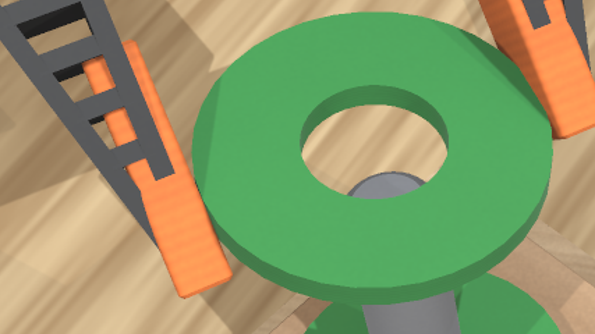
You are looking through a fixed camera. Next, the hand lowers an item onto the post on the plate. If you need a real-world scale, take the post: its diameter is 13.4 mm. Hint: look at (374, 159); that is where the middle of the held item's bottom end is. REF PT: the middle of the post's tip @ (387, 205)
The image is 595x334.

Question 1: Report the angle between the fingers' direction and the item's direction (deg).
52

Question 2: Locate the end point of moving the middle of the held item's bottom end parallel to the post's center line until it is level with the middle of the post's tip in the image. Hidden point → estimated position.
(382, 193)

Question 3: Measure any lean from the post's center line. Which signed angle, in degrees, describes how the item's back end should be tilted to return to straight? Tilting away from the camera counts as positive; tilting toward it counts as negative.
-2°

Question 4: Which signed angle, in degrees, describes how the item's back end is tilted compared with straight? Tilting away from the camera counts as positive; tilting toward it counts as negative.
+2°

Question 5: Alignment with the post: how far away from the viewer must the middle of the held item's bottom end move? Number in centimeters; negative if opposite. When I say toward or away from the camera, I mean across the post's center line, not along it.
-0.21

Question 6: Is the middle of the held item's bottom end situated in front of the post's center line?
no

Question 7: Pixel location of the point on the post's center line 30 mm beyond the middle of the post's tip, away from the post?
(357, 66)

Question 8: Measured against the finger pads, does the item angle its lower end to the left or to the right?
left

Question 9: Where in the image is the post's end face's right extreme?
(425, 197)

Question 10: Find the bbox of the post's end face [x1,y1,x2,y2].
[349, 174, 426, 237]

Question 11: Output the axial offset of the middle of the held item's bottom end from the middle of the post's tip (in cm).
0.78

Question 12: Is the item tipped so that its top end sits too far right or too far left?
right
